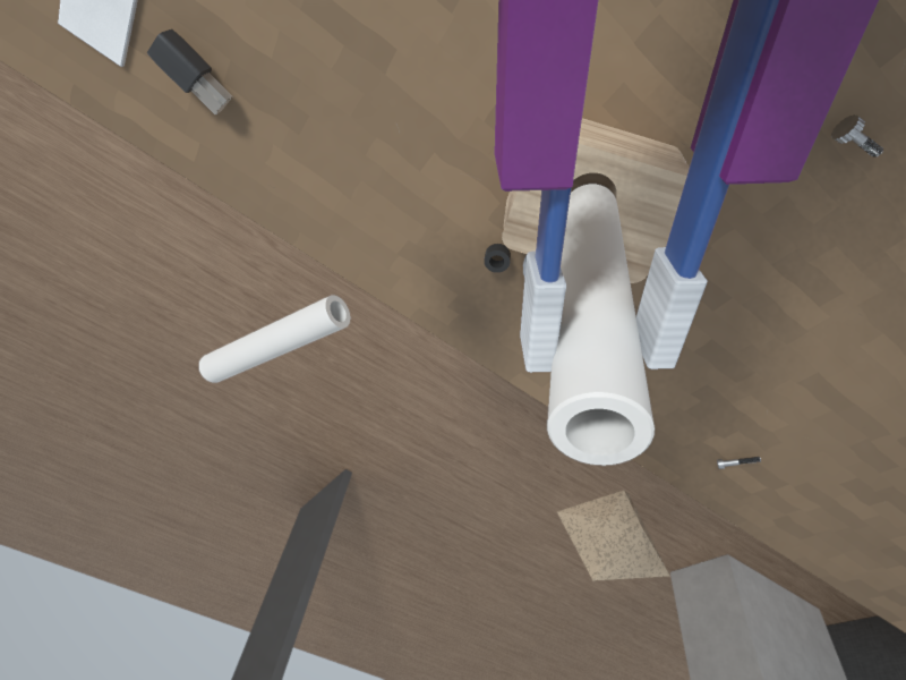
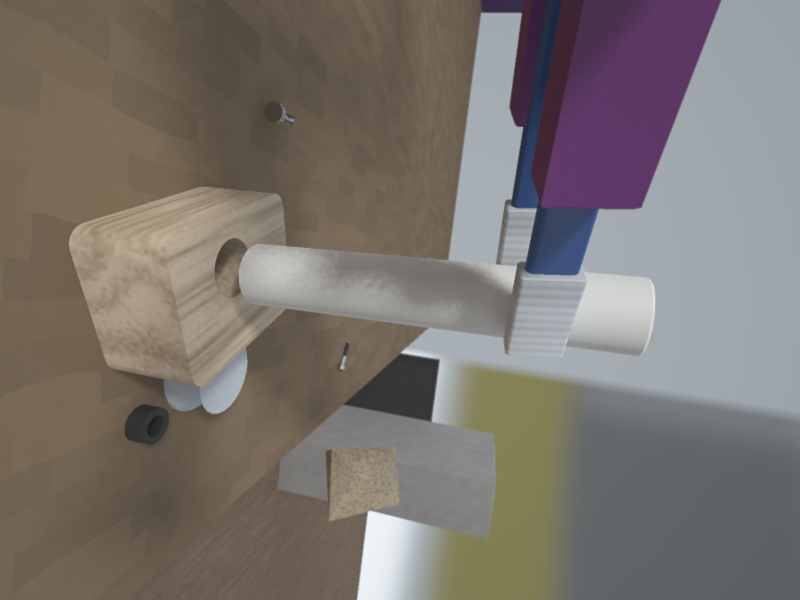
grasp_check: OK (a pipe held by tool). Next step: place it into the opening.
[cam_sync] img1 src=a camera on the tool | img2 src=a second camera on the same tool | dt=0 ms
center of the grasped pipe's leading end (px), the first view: [589, 210]
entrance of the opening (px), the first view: [589, 197]
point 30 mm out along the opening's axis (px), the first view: [594, 228]
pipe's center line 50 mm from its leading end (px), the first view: [591, 260]
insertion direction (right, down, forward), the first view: [0.14, -0.66, 0.74]
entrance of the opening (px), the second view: [233, 268]
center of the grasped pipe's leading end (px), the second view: [258, 274]
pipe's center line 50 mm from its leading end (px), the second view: [375, 287]
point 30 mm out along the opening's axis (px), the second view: [302, 277]
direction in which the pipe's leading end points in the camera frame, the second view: [-0.95, -0.11, 0.29]
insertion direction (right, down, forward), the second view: [-0.97, -0.14, 0.19]
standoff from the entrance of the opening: 11 mm
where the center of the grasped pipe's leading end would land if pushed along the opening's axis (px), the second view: [232, 270]
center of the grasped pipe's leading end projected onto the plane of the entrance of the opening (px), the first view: [588, 199]
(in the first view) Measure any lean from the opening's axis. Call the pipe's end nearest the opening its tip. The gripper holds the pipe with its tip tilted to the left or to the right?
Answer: The tip is tilted to the right.
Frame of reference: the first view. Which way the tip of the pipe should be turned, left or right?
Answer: It should be turned to the left.
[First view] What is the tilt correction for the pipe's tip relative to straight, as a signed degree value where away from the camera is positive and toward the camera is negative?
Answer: -6°
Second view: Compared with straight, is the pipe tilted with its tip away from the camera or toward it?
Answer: It's tilted with its tip away from the camera.
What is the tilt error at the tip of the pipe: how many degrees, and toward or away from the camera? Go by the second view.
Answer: 6° away from the camera
